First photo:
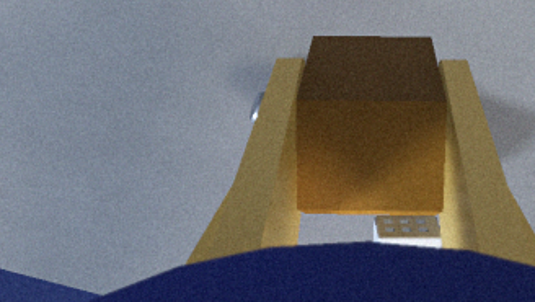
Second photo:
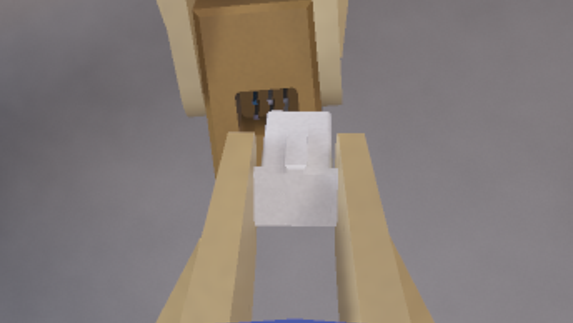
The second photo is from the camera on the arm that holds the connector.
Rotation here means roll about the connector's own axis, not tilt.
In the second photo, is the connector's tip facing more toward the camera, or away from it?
Away
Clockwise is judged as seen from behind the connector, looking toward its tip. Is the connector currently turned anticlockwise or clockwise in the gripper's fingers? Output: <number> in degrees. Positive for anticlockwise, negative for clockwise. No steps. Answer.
0
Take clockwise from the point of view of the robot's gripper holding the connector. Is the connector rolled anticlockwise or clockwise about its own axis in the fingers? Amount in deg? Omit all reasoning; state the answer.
0 degrees
